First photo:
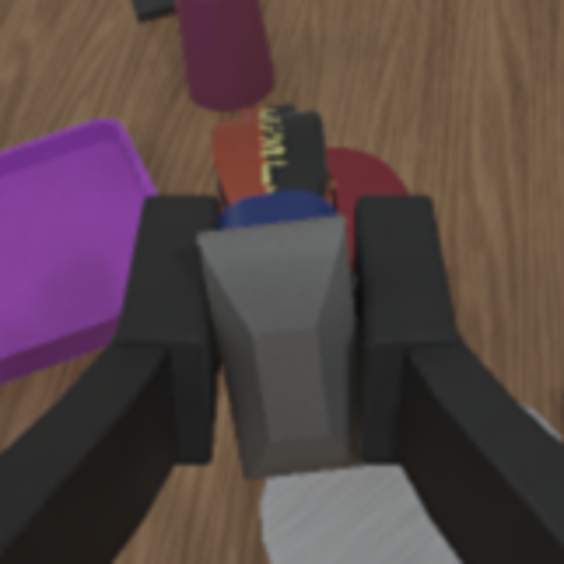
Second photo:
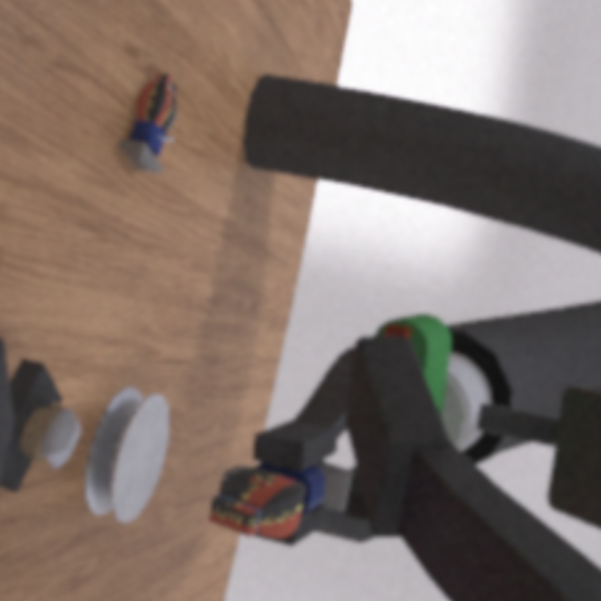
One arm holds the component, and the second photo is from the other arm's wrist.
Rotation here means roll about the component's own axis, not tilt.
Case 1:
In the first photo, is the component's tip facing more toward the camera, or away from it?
away
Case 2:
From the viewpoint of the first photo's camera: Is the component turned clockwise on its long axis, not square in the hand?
no
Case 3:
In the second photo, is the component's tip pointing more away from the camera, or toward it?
toward
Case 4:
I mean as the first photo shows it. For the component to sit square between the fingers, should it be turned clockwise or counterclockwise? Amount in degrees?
7 deg clockwise
